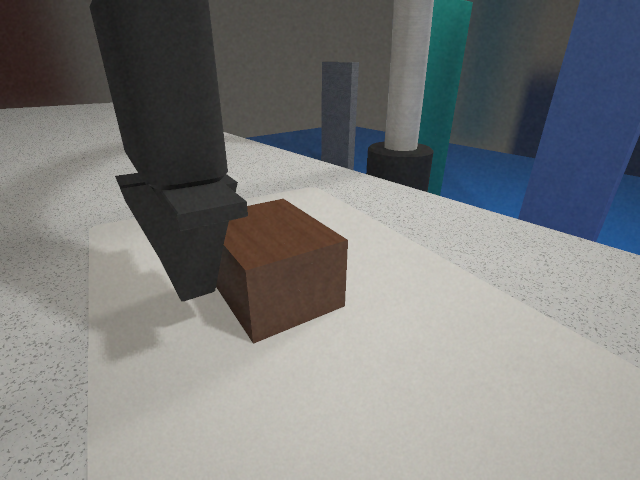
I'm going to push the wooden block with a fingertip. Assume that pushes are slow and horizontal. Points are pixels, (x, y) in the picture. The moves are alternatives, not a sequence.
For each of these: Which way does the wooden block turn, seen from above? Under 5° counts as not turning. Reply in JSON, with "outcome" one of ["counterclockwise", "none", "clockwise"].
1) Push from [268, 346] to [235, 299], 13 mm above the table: {"outcome": "clockwise"}
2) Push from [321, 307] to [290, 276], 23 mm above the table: {"outcome": "none"}
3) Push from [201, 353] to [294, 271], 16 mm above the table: {"outcome": "counterclockwise"}
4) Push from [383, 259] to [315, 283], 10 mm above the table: {"outcome": "clockwise"}
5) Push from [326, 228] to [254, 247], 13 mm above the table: {"outcome": "counterclockwise"}
